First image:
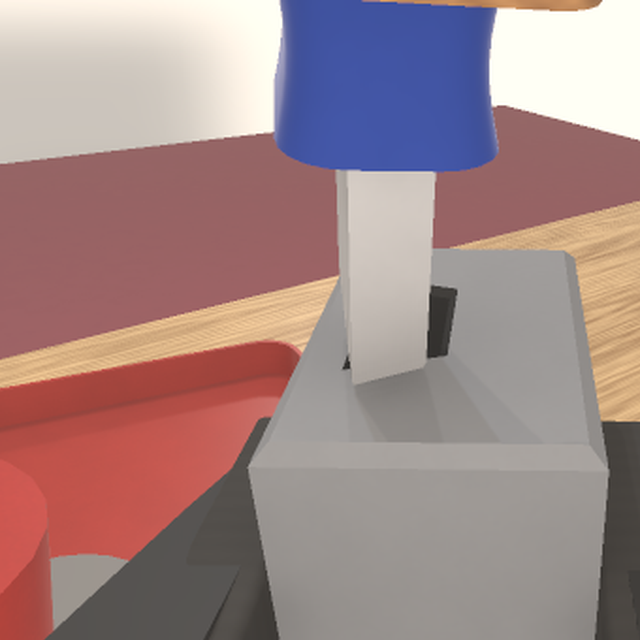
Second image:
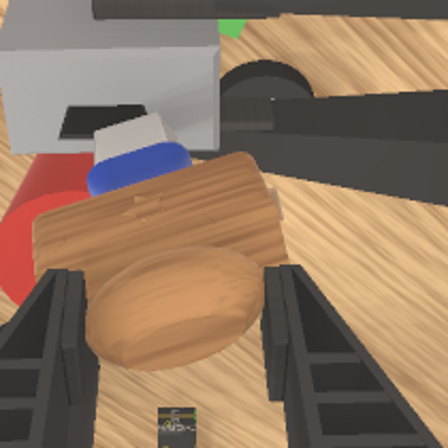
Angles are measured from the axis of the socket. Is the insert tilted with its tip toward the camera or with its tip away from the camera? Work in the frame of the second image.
It's tilted 7° with its tip away from the camera.

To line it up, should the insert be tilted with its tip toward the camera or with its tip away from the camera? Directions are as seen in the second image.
Tilt it 7° with its tip toward the camera.

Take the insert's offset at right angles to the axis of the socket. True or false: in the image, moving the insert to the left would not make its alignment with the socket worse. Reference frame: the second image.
True

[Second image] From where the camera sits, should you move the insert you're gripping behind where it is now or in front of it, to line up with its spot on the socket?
In front

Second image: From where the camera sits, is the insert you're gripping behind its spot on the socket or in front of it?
Behind

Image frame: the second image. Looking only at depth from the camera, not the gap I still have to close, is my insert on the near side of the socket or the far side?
It's on the far side.

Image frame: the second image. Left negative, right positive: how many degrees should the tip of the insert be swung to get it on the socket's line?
9°

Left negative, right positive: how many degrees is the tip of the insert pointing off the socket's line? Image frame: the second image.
-9°

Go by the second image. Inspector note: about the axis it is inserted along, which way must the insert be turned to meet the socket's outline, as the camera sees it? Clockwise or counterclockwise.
clockwise

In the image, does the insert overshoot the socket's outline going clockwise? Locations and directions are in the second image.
No.

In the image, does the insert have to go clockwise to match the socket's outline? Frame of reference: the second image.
Yes.
